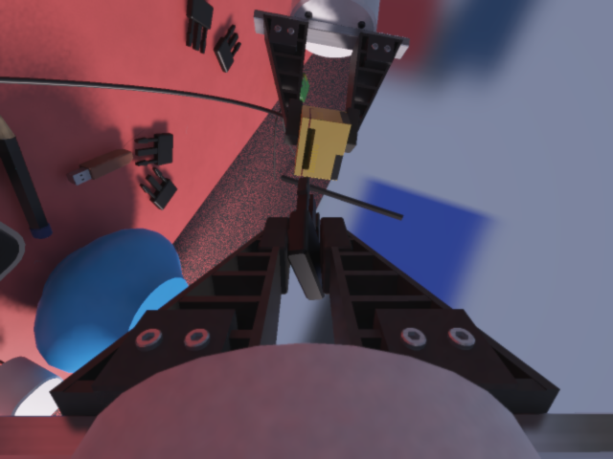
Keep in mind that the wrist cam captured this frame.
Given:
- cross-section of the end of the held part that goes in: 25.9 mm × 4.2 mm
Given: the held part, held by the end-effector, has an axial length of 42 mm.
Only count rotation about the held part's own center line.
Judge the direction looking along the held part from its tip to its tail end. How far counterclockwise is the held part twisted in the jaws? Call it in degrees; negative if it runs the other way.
-13.9
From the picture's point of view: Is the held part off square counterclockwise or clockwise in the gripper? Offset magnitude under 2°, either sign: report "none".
counterclockwise
